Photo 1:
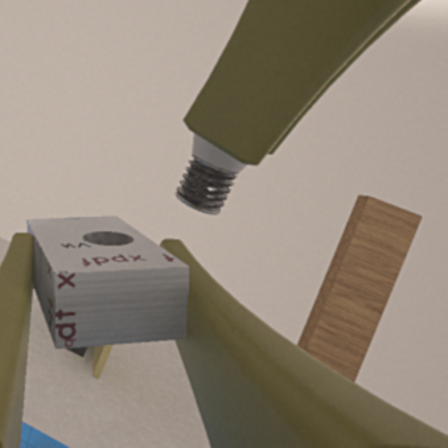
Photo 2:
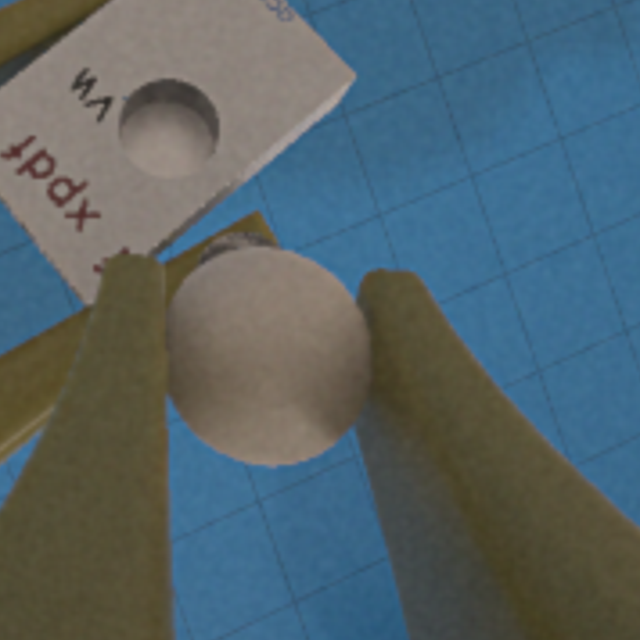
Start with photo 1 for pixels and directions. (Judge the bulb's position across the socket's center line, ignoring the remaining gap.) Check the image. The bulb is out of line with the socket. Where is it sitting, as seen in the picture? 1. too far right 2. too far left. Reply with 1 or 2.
1
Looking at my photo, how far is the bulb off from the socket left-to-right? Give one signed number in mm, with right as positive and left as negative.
+22.1 mm
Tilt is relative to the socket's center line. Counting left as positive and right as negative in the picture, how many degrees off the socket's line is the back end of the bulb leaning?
-21°
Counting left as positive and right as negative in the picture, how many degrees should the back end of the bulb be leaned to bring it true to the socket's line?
21°
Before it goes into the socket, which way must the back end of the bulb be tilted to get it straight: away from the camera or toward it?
The back end must be tilted 8° away from the camera.
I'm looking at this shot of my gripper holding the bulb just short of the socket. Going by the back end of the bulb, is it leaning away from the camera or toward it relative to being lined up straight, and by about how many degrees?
Toward the camera, 8°
